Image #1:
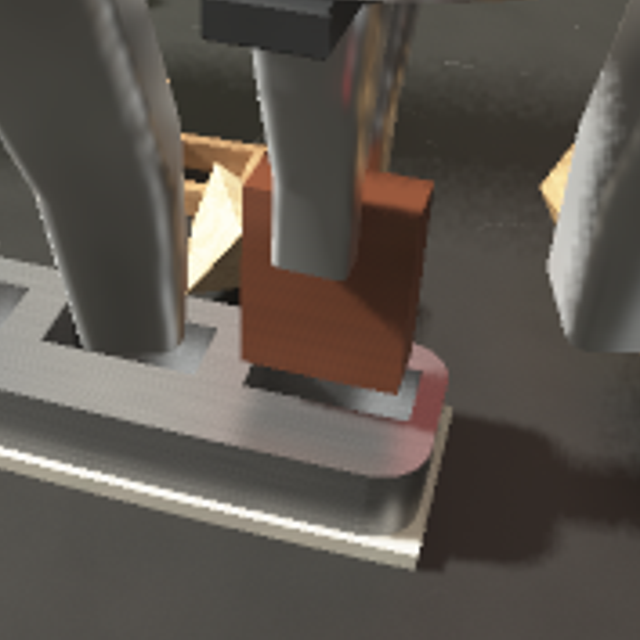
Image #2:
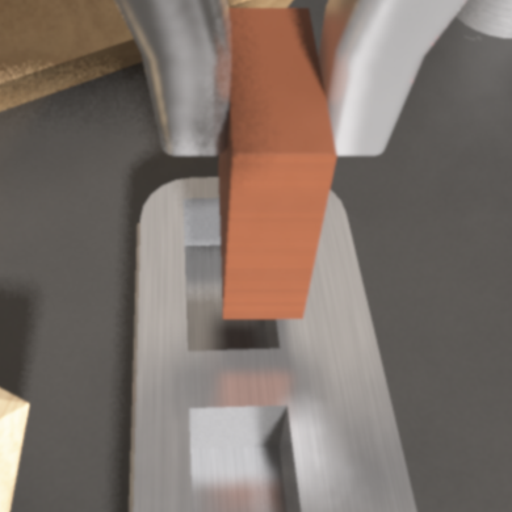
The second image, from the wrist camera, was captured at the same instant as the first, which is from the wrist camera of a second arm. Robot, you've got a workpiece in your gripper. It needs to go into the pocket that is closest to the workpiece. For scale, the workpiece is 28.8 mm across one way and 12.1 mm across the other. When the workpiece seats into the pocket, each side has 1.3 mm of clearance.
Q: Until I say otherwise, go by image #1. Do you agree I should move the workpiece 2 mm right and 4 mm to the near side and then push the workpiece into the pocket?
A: Not yet. That move goes the wrong way. Move the workpiece 2 mm right and 4 mm to the far side. Then guide it straight in.
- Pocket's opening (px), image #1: x=333, y=378
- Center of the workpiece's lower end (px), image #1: x=326, y=357
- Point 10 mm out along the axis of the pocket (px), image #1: x=338, y=337
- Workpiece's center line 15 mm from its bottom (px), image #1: x=331, y=290
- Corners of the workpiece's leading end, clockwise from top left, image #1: x=260, y=321, x=411, y=353, x=397, y=396, x=239, y=360
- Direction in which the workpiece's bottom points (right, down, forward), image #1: [-0.02, 0.80, 0.60]
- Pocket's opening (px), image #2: x=227, y=267
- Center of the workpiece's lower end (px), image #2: x=256, y=241
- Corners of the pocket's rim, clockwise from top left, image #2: x=183, y=198, x=260, y=196, x=280, y=348, x=187, y=351
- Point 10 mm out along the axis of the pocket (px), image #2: x=229, y=231
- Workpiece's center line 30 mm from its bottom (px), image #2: x=271, y=110
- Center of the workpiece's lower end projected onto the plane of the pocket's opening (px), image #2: x=253, y=271
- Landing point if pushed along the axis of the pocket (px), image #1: x=322, y=392
